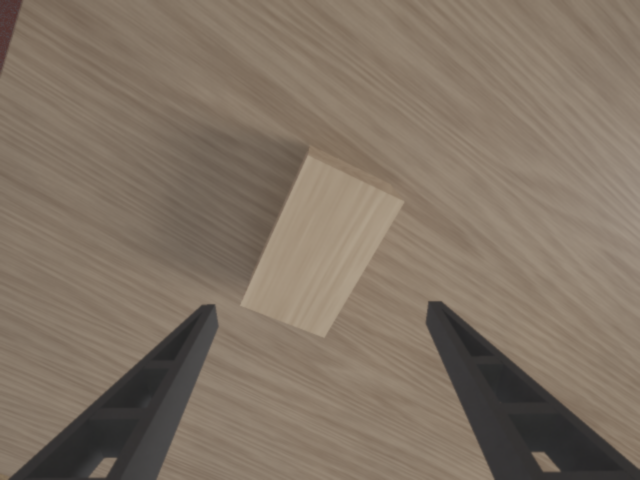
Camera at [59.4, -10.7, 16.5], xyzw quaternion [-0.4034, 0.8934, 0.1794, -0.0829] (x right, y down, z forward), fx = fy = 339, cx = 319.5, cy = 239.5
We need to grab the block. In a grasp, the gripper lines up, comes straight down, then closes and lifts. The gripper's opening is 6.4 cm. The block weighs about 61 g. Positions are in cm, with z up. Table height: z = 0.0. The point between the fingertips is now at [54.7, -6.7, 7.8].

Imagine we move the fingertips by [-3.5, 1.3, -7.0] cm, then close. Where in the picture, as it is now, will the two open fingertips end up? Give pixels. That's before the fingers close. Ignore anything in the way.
[285, 291] and [405, 290]

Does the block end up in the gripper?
No

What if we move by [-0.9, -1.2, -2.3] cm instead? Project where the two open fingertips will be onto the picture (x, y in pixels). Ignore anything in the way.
[275, 276] and [449, 273]

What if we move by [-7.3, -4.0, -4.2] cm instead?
[423, 313] and [565, 311]

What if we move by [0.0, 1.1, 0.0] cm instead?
[193, 334] and [397, 332]

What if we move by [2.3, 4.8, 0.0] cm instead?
[62, 352] and [261, 349]

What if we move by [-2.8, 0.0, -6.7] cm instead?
[294, 272] and [419, 270]

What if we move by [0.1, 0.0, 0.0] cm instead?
[213, 312] and [424, 309]

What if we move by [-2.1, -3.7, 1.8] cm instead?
[361, 328] and [621, 325]
